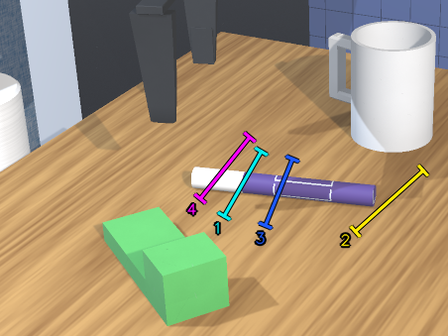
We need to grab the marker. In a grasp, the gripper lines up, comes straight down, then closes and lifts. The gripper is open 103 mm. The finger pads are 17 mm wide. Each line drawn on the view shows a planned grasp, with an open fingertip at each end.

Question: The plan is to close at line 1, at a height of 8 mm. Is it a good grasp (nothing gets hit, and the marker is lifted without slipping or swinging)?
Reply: Yes.
